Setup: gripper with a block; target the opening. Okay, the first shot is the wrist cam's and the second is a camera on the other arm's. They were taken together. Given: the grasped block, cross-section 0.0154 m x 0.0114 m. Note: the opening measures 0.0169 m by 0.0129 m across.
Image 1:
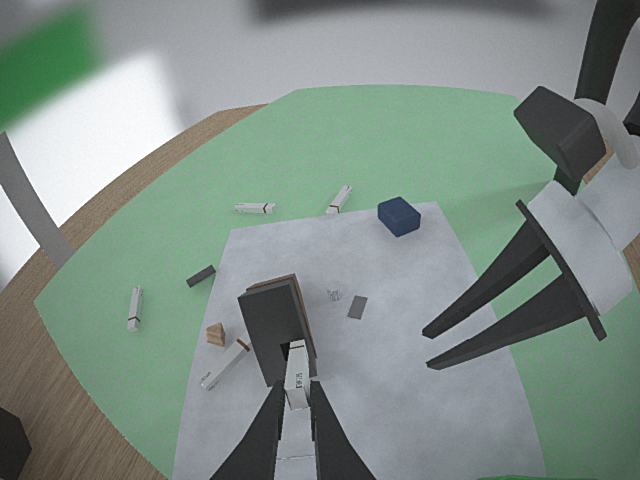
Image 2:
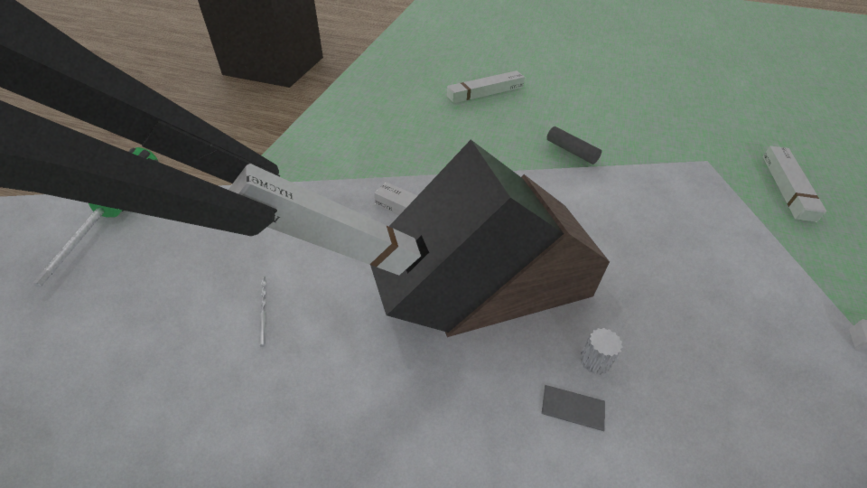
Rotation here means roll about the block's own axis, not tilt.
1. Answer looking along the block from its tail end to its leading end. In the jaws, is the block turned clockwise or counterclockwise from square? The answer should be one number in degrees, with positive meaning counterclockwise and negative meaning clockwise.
+14.2
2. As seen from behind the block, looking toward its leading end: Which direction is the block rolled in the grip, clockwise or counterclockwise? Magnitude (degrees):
Counterclockwise, 14.2°
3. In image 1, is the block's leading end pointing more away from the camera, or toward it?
Away
